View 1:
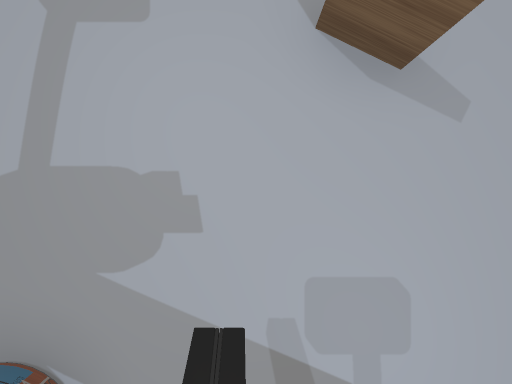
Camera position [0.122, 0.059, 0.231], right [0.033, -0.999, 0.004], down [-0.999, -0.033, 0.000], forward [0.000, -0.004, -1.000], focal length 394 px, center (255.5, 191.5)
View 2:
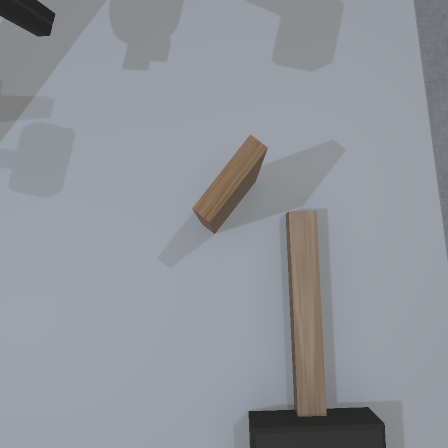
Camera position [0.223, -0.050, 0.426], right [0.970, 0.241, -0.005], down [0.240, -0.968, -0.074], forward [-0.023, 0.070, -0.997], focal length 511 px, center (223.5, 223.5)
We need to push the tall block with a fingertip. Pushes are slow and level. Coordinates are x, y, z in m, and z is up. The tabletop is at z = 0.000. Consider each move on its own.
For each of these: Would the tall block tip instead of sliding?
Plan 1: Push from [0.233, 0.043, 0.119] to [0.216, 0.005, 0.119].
Yes
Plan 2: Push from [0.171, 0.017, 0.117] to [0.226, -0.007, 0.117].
Yes
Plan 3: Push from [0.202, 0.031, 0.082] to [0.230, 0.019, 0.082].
Yes
